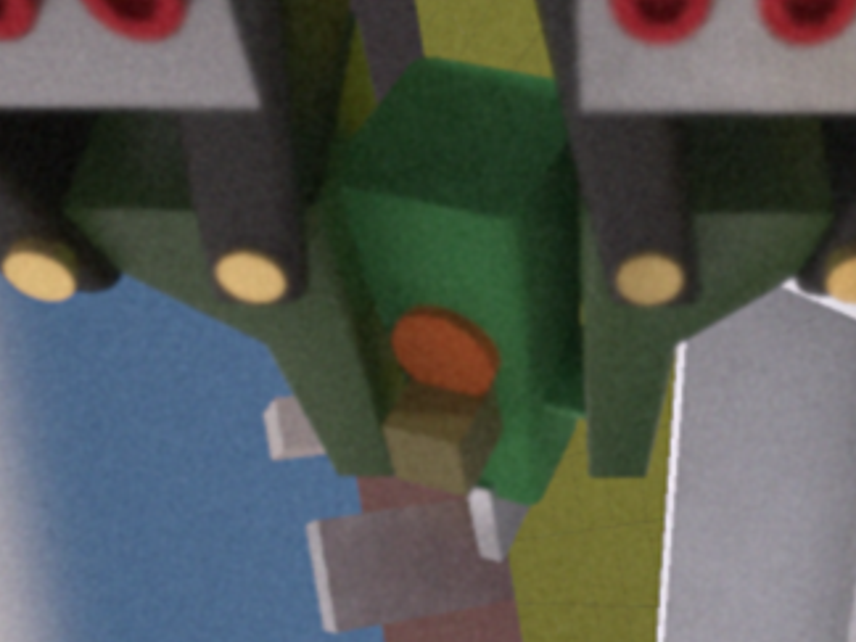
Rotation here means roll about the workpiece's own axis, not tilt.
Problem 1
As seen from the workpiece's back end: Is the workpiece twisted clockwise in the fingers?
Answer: yes

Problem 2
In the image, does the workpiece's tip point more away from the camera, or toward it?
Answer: away
